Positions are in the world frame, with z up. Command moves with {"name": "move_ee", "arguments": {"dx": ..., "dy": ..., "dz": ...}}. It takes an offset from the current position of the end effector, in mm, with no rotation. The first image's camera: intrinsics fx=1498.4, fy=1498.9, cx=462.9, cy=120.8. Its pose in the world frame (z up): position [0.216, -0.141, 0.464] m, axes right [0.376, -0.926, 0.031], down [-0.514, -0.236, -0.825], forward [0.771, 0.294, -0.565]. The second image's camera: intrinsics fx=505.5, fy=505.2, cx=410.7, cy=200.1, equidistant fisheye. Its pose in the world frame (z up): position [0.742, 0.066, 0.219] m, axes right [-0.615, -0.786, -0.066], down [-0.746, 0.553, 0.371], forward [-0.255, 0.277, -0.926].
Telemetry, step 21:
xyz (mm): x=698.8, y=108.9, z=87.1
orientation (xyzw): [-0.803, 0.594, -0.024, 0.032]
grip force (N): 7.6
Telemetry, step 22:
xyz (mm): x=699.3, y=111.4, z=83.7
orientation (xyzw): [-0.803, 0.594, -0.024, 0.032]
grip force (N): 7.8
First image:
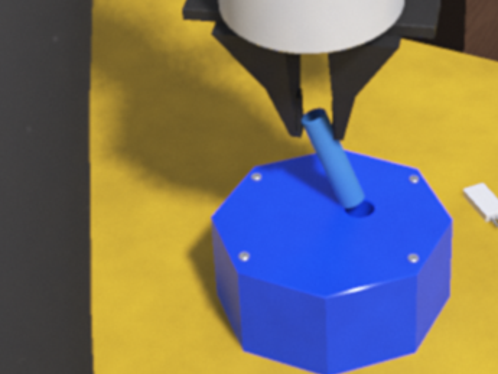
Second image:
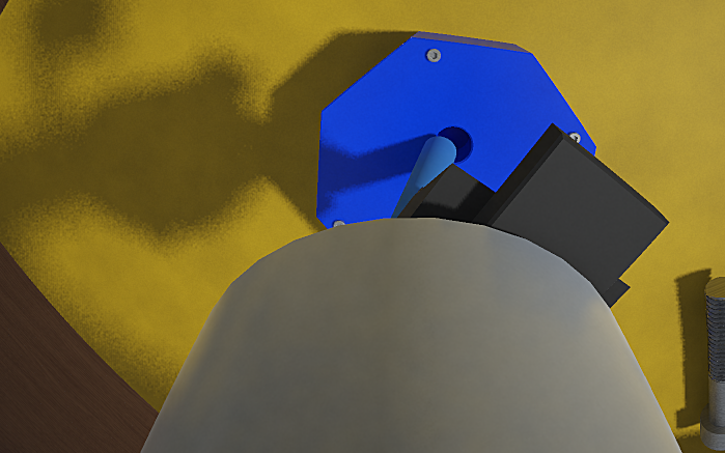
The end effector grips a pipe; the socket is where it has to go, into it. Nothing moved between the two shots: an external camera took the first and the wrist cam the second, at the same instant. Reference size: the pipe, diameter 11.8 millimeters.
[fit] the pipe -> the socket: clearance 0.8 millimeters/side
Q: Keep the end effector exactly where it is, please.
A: {"name": "move_ee", "arguments": {"dx": 0.0, "dy": 0.0, "dz": 0.0}}

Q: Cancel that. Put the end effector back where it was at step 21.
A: {"name": "move_ee", "arguments": {"dx": -0.5, "dy": -2.5, "dz": 3.4}}

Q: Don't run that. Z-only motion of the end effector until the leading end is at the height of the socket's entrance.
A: {"name": "move_ee", "arguments": {"dx": 0.0, "dy": 0.0, "dz": -2.2}}
